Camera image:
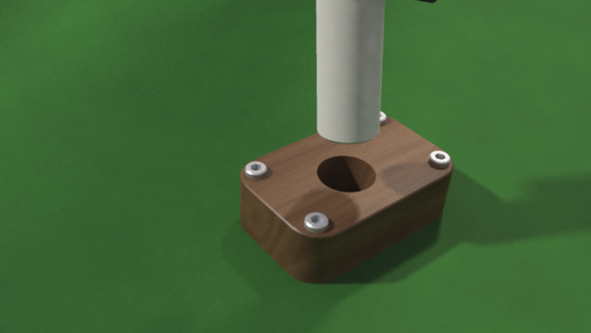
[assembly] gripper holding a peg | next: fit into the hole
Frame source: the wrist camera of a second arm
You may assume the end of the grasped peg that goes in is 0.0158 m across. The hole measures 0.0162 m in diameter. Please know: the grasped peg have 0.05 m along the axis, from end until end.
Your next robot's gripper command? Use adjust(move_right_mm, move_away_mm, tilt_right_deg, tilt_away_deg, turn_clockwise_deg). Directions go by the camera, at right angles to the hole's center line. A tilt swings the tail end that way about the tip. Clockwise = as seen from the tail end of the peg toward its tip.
adjust(0.8, 4.1, 5, -9, 0)
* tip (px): (348, 132)
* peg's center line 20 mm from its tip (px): (349, 56)
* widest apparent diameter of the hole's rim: 59 px
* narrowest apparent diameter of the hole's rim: 36 px
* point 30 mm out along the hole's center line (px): (358, 77)
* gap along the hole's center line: 16 mm
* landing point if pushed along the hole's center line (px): (342, 182)
